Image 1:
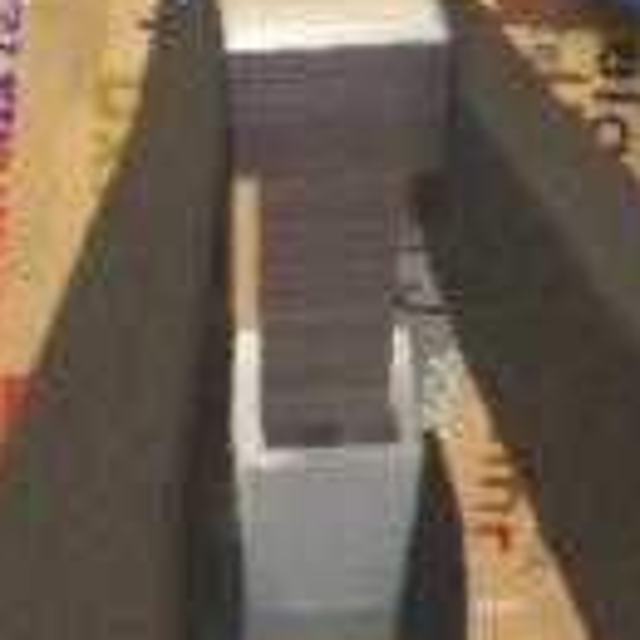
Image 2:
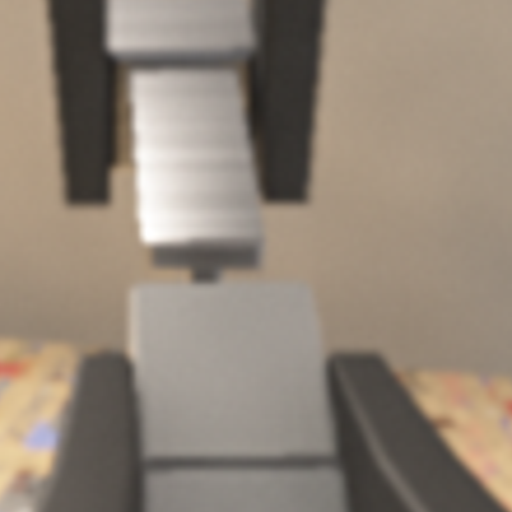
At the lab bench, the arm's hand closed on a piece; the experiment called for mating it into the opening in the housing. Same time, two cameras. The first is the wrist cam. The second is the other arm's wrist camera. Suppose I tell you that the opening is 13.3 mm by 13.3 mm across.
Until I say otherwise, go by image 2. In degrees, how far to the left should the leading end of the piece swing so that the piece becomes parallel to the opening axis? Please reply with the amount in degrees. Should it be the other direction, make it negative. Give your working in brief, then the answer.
Leading end at (203, 289)
30 mm back along its center line: (184, 130)
If it were straight, that would be at (187, 130)
The difference has a component of 3.2 px to the left
At about 8.71 px/mm, that's 3.2 / 8.71 = 0.4 mm
Its tail end leans asin(0.4 / 30) = 1° that way, so its leading end points to the right
Answer: 1
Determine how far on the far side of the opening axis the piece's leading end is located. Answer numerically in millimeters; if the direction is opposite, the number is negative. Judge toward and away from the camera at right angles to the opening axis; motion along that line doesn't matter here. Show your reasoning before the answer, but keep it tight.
Image 2: leading end at (203, 289), opening at (218, 353)
Image 1: leading end at (319, 377), opening at (326, 394)
Let g be the gap along the axis, d the offset away from image 2's camera, and s the offset to the right in image 2
s ≈ -0.8 mm
In image 2 it looks 6.5 mm out along the axis: 0.64 g - 0.77 d = 6.5
In image 1 it looks 1.6 mm out along the axis: 0.64 g + 0.77 d + 0.01 s = 1.6
Solving: g = 6.3 mm, d = -3.2 mm
Answer: -3.2
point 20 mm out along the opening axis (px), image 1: (334, 255)
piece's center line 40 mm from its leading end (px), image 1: (328, 55)
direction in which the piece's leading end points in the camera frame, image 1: [0.05, 0.81, 0.59]
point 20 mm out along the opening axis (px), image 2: (206, 235)
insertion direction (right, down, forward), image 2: [-0.01, 0.63, -0.78]
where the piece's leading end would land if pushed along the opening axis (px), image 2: (207, 329)
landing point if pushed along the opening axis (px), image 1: (316, 418)
